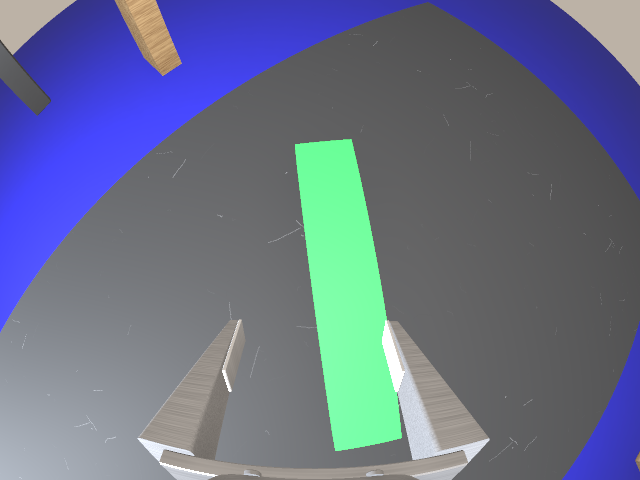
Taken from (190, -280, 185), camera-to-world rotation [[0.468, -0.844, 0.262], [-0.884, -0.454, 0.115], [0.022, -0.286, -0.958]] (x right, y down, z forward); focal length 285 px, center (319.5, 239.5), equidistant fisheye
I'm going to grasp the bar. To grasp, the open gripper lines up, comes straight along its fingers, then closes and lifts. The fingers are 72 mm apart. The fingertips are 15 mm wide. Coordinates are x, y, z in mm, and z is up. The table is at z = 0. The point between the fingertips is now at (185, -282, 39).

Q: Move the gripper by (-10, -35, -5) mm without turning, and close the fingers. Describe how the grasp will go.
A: The fingers miss it, and close on air.

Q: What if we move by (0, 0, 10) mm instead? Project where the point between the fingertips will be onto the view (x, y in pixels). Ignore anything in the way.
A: (313, 333)

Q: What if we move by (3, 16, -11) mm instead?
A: (290, 313)
